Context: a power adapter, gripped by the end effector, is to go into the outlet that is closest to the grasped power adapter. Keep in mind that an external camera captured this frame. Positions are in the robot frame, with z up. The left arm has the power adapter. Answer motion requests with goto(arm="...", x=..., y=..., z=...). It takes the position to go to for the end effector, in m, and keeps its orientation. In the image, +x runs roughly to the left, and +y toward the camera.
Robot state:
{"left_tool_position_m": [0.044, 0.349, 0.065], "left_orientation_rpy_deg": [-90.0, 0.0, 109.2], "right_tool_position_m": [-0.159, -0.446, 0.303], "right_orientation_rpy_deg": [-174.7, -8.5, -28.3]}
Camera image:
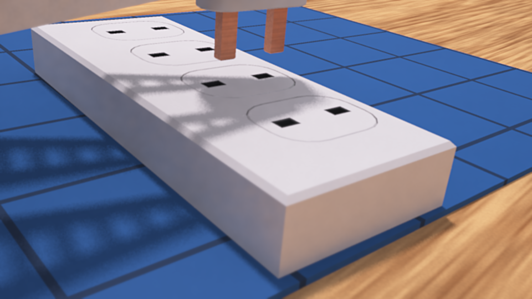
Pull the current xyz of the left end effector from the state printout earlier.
[0.044, 0.349, 0.065]
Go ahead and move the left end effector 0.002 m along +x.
goto(arm="left", x=0.046, y=0.349, z=0.065)
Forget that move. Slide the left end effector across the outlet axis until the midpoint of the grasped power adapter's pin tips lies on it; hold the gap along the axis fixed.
goto(arm="left", x=0.047, y=0.348, z=0.065)
